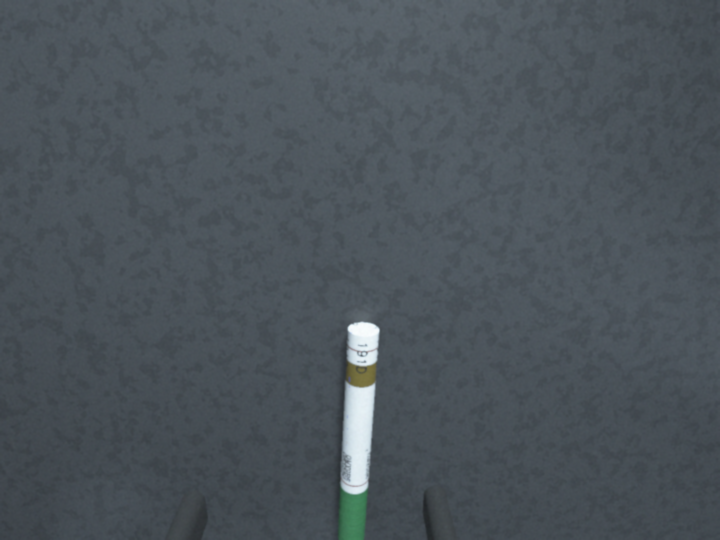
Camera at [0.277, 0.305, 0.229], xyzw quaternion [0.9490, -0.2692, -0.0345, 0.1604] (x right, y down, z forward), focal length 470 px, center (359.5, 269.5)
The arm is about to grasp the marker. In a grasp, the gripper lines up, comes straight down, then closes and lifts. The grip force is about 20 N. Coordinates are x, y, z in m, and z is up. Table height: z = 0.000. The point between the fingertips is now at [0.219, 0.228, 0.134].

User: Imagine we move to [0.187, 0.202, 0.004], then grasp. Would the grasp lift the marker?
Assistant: No

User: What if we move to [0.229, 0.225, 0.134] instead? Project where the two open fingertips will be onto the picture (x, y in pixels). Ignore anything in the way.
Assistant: [245, 494] and [461, 490]

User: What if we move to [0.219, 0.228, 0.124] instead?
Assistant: [218, 475] and [417, 471]

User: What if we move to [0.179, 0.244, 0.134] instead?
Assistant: [44, 529] and [257, 524]

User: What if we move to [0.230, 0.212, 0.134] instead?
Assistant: [279, 526] and [488, 521]

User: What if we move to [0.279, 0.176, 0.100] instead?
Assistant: [474, 449] and [636, 446]
